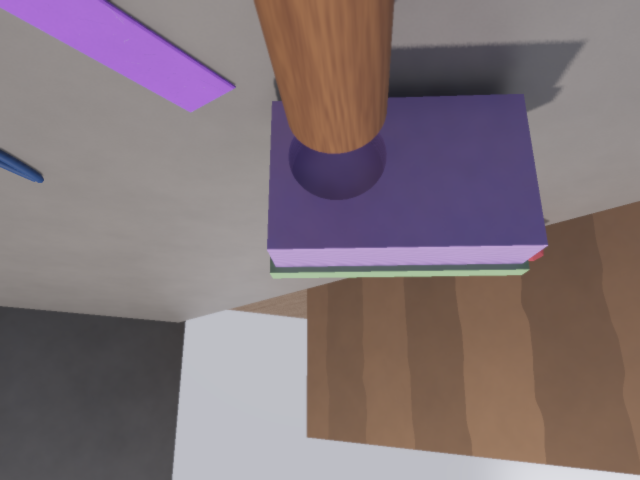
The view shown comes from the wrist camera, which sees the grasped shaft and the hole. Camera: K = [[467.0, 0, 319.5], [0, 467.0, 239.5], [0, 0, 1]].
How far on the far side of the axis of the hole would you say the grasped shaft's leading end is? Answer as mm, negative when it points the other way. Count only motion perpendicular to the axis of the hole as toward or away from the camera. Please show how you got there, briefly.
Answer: Tip at [336, 109], hole at [337, 154]
Gap along the axis ≈ 29.1 mm
Pushed straight in, it lands at [337, 155]
Its miss has a component of 1.1 px towards the camera
Scale that way ≈ 2.5 px/mm
Offset = 1.1 / 2.5 = 0.4 mm
Final answer: -0.4

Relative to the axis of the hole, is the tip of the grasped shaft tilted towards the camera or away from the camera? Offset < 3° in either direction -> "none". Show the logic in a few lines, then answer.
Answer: If it were straight, the grasped shaft would be seen about 34° from end-on
It's seen about 35° from end-on
Its tail end leans 35 - 34 = 1° away from the camera, so its tip points towards the camera
Final answer: none

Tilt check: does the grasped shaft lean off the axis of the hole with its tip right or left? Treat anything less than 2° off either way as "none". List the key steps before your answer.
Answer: Tip at [336, 109]
30 mm back along its center line: [328, 34]
If it were straight, that would be at [334, 36]
The difference has a component of 6.2 px left
At about 4.2 px/mm, that's 6.2 / 4.2 = 1.5 mm
Its tail end leans asin(1.5 / 30) = 3° that way, so its tip points right
Final answer: right

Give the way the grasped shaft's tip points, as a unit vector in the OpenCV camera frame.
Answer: [0.09, 0.33, 0.94]

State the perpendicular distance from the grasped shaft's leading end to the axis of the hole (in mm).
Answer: 0.4

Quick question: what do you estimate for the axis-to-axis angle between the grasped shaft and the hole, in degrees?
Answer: 3
